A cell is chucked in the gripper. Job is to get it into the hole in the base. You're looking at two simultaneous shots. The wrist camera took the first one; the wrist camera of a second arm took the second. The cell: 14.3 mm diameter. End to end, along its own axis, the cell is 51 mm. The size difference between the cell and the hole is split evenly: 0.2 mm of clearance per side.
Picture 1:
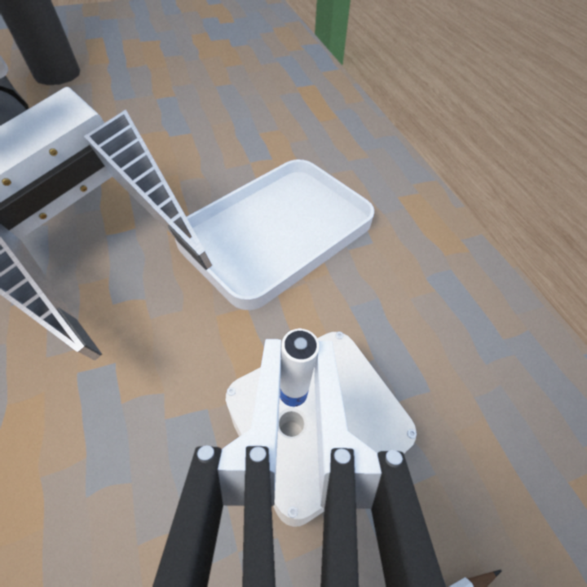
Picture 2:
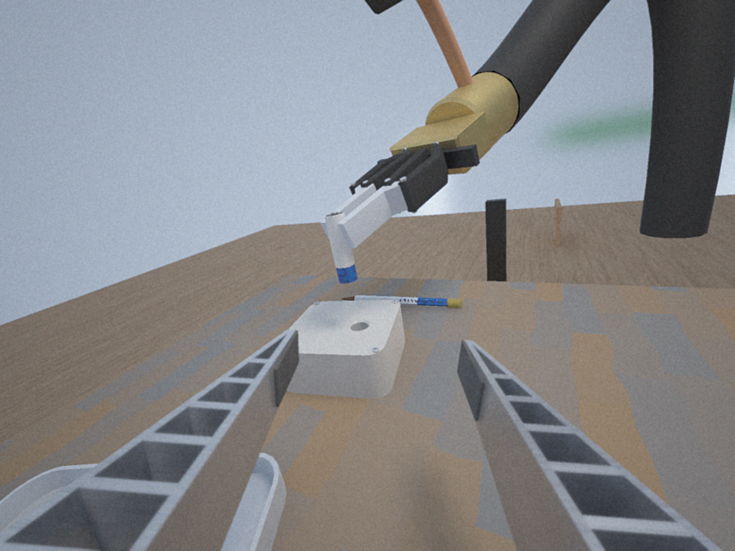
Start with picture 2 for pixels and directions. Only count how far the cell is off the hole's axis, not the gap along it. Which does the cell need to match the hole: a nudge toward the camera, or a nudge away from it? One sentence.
It needs a nudge away from the camera.
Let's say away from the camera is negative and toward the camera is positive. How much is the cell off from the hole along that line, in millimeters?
+1.2 mm
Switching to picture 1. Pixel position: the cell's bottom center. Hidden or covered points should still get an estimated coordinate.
[293, 393]
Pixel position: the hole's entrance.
[291, 422]
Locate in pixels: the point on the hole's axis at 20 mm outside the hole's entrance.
[292, 410]
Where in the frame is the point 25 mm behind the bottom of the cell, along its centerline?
[296, 371]
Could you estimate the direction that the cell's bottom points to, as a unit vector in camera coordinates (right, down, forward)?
[-0.06, 0.58, 0.81]
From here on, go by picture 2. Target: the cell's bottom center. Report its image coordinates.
[348, 280]
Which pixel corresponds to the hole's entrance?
[359, 325]
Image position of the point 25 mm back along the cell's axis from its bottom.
[341, 248]
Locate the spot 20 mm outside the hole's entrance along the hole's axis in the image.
[355, 302]
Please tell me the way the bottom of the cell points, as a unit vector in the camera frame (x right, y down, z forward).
[0.18, 0.93, 0.32]
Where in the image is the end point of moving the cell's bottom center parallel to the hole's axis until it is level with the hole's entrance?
[357, 326]
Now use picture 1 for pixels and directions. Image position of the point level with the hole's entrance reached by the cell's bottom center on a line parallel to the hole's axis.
[291, 419]
